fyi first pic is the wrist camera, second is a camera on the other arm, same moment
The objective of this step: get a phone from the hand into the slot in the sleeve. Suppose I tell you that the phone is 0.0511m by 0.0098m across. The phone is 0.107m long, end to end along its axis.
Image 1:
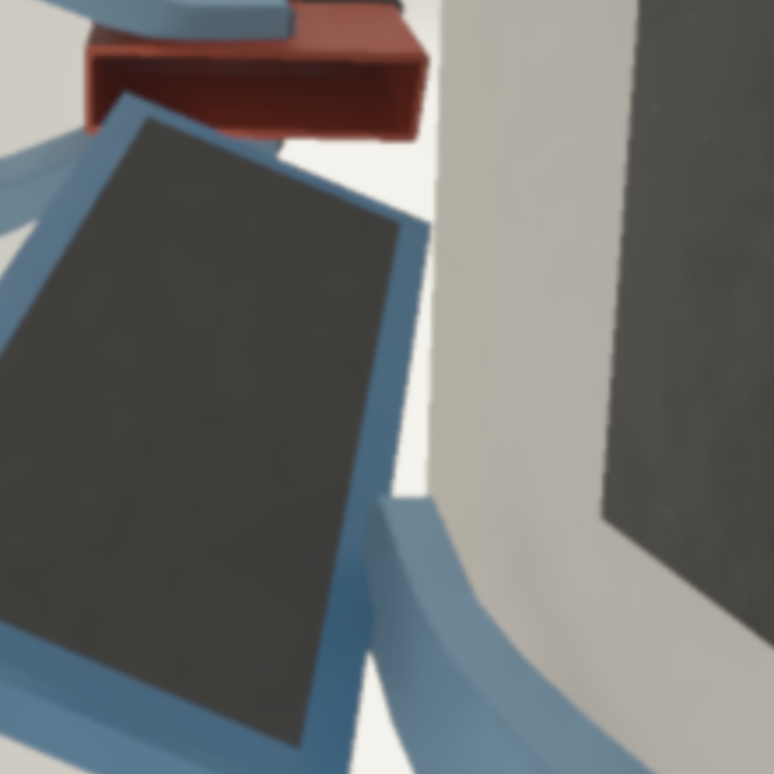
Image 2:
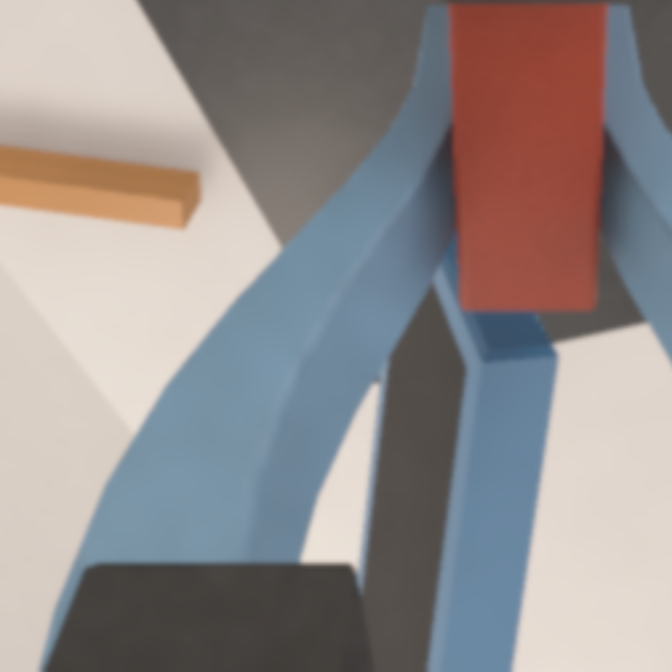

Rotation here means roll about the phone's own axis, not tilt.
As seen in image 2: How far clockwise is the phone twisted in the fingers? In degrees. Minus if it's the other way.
-16
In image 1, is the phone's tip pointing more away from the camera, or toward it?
away
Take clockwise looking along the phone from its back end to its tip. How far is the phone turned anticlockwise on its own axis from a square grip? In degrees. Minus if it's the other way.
-16
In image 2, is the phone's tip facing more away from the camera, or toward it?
toward
